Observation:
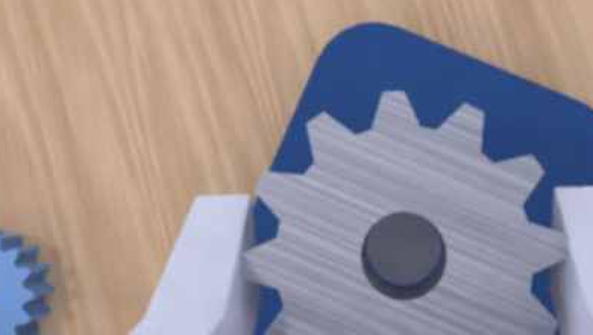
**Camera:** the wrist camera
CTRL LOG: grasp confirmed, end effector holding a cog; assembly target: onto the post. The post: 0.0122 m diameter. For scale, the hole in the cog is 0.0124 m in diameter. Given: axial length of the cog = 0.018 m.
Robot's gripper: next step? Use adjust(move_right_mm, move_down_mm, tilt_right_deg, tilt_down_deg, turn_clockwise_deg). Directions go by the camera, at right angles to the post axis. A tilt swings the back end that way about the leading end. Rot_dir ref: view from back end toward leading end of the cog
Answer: adjust(0.0, 0.0, 0, 0, 0)
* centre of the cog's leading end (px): [403, 248]
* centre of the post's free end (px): [403, 246]
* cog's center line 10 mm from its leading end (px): [403, 252]
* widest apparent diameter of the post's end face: 76 px
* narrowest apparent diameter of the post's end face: 73 px
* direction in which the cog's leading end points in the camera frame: [0.02, 0.21, 0.98]
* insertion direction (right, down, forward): [0.02, 0.21, 0.98]
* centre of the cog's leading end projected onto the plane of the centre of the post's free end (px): [403, 246]
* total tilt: 0°
